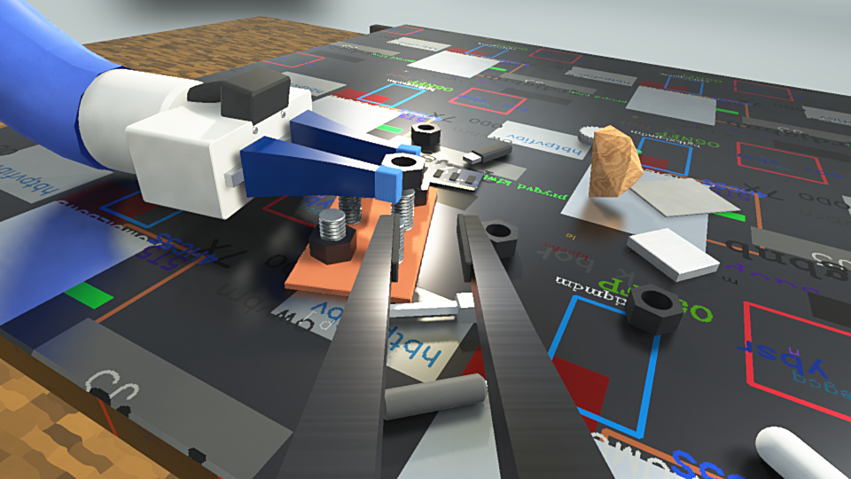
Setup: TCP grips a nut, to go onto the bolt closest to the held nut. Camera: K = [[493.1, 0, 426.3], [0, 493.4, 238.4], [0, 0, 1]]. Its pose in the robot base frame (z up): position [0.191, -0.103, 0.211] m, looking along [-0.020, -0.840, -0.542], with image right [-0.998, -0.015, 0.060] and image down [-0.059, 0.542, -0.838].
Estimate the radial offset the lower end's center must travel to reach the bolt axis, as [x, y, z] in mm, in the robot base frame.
[-0.3, 0.0, 0.0]
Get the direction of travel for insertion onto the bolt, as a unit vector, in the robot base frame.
[0.00, 0.00, -1.00]
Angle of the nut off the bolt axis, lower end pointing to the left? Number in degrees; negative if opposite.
0
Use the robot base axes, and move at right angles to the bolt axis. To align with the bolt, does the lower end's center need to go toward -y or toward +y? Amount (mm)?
0.0 mm
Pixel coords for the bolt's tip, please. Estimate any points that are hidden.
(403, 190)
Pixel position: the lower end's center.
(403, 180)
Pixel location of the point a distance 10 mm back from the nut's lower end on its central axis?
(403, 166)
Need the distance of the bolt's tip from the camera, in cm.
32.7 cm
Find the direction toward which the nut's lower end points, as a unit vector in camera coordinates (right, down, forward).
[-0.06, 0.84, 0.54]
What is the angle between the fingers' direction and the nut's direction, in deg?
90°
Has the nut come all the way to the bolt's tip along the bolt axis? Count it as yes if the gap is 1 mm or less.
no
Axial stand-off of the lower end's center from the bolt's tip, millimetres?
7.3 mm
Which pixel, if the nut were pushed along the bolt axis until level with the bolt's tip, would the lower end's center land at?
(402, 190)
